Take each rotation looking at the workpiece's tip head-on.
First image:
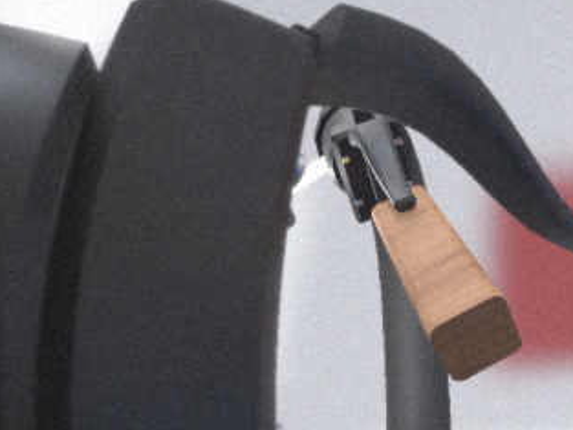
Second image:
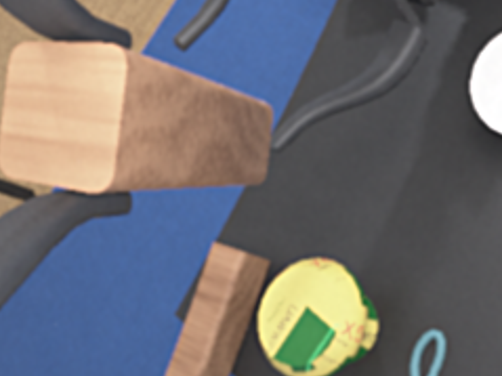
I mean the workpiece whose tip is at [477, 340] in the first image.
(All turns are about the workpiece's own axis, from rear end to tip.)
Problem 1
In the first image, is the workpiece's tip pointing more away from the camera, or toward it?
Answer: toward
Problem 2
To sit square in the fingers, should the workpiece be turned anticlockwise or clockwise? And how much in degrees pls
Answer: clockwise, 8.2°
